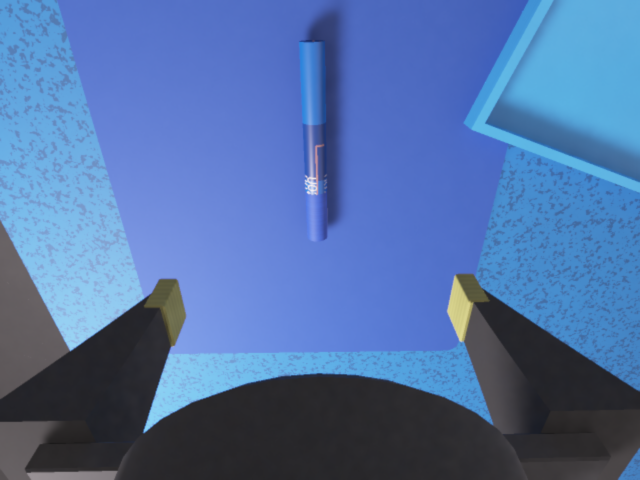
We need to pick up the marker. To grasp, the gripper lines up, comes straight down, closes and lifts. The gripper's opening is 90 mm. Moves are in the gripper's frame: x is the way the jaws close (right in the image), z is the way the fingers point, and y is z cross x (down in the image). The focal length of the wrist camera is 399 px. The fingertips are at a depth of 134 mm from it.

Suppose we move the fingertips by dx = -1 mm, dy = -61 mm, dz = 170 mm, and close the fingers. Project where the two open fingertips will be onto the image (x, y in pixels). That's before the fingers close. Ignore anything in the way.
[238, 46] and [383, 44]

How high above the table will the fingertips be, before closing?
7 mm

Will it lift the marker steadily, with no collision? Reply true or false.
true

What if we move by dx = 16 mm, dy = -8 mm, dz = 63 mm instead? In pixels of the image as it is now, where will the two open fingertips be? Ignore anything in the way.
[251, 195] and [446, 192]

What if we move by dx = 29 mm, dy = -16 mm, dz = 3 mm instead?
[265, 250] and [543, 246]
